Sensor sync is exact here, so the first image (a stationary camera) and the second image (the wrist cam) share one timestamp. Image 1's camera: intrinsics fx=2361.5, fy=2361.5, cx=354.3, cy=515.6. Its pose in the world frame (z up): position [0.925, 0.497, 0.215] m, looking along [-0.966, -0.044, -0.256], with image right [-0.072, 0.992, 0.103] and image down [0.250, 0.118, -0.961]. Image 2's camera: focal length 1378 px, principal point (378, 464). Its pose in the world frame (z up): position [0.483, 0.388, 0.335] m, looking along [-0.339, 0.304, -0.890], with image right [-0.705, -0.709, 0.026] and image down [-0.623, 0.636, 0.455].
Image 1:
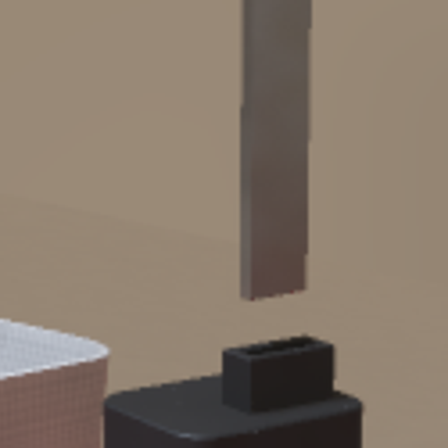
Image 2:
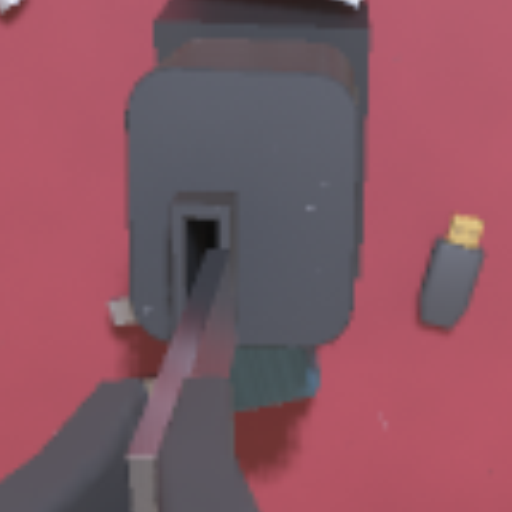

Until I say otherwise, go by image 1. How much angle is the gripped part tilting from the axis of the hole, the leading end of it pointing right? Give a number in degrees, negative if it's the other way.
0
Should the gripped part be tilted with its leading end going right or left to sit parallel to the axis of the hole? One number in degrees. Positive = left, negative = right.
0
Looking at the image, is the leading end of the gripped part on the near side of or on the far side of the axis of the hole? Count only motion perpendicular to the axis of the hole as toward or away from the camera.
Far side
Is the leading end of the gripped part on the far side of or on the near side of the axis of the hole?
Far side
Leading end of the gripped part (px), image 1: (273, 294)
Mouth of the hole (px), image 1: (279, 346)
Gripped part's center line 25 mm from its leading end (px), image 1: (274, 174)
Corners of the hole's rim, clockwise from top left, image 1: (239, 349), (303, 338), (318, 343), (253, 354)
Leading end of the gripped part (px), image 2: (222, 296)
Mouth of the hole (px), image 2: (201, 271)
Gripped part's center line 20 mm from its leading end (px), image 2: (211, 331)
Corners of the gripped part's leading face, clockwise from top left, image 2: (207, 248), (230, 247), (236, 343), (214, 343)
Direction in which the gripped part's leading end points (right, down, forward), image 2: [-0.03, -0.36, 0.93]
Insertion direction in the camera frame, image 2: [-0.03, -0.36, 0.93]
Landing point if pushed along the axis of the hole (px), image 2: (226, 281)
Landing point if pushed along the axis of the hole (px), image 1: (272, 341)
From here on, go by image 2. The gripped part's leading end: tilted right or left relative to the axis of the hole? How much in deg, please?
0°
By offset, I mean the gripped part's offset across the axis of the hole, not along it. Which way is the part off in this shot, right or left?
It's off to the right.
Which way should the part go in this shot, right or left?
It should go left.
